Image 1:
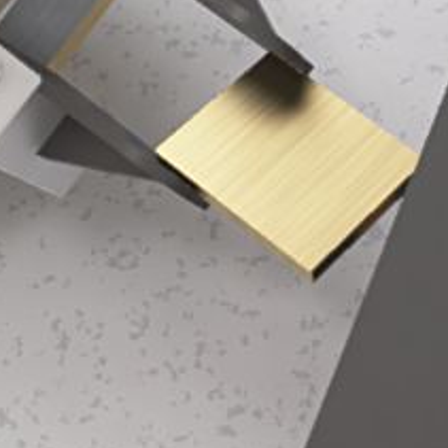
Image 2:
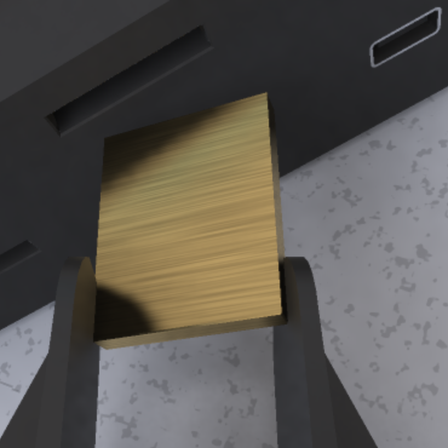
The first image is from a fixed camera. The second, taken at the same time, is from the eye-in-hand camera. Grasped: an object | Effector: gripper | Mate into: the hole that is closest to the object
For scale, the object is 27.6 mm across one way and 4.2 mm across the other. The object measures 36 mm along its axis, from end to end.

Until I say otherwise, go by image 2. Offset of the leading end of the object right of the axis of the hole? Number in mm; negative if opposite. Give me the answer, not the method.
5.1
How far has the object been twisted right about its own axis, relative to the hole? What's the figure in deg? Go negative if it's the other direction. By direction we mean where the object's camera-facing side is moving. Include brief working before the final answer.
Across its leading end, its midline runs from (110, 144) to (270, 100)
Matched to the hole, that would run from (108, 141) to (271, 104)
So it's rolled about 4° left
=> -4
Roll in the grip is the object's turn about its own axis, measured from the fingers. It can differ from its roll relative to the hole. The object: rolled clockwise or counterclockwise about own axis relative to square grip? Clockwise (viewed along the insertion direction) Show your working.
Across its leading end, its midline runs from (110, 144) to (270, 100)
Square in the fingers, that would run from (100, 123) to (273, 123)
So it's rolled about 23° counterclockwise
=> counterclockwise
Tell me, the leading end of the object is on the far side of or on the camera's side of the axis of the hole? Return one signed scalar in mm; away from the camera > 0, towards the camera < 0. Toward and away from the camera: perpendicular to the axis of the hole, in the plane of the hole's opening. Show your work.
Image 2: leading end at (186, 123), hole at (129, 82)
Image 1: leading end at (370, 221), hole at (422, 189)
Let g be the gap along the axis, d the offset away from image 2's camera, and s the offset to the right in image 2
s ≈ 5.1 mm
In image 2 it looks 9.4 mm out along the axis: 0.68 g + 0.74 d - 0.03 s = 9.4
In image 1 it looks 6.8 mm out along the axis: 0.98 g - 0.2 d + 0.09 s = 6.8
Solving: g = 7.7 mm, d = 5.9 mm
=> 5.9
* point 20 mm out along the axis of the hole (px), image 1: (305, 158)
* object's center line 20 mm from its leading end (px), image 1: (281, 154)
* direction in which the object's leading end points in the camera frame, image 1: [0.76, 0.55, -0.35]
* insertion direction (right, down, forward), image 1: [0.94, 0.25, -0.21]
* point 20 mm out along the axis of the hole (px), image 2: (173, 172)
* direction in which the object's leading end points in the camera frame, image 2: [0.00, -0.91, 0.41]
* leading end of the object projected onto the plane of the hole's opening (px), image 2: (169, 91)
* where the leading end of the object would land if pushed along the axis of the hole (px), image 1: (414, 233)
